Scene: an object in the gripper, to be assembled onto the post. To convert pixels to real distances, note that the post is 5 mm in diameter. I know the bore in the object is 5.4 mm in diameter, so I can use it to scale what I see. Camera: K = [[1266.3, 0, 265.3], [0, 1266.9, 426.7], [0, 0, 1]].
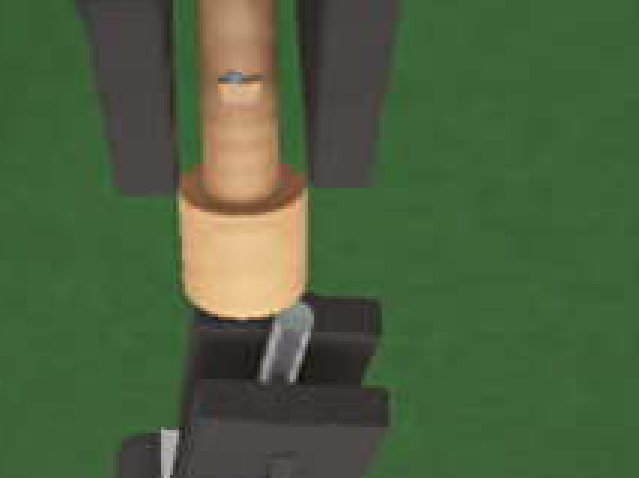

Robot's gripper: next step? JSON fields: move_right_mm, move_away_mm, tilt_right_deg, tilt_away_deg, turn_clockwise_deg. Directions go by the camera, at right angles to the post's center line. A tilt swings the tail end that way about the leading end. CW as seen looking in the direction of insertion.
{"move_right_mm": 6.9, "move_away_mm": 2.7, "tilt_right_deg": 13, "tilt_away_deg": -21, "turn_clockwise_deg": 0}
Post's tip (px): (294, 316)
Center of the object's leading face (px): (245, 285)
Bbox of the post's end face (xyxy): [274, 300, 313, 333]
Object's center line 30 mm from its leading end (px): (237, 43)
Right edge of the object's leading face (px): (304, 289)
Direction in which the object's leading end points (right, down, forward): [0.02, 0.78, 0.63]
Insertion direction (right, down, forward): [-0.15, 0.47, 0.87]
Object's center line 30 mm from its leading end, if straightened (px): (284, 115)
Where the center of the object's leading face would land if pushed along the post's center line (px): (237, 319)
